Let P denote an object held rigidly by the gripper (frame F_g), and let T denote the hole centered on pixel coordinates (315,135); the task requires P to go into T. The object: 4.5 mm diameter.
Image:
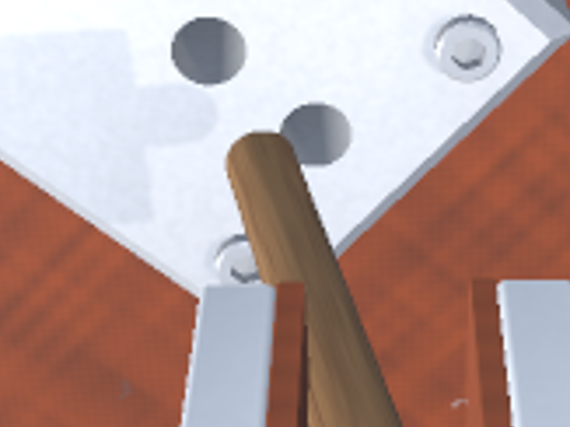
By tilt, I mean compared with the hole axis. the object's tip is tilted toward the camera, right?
yes
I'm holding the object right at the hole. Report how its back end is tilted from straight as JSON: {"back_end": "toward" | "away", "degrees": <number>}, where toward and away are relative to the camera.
{"back_end": "away", "degrees": 2}
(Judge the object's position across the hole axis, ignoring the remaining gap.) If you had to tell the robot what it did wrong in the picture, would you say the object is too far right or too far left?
I'd say it's too far left.
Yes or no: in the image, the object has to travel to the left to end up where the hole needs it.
No
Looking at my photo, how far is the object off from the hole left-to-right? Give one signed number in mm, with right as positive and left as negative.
-3.8 mm
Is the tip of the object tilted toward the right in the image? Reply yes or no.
no
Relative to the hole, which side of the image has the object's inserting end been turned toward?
Left
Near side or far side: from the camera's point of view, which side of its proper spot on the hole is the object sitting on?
Near side
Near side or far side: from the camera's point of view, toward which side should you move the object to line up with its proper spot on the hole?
Far side
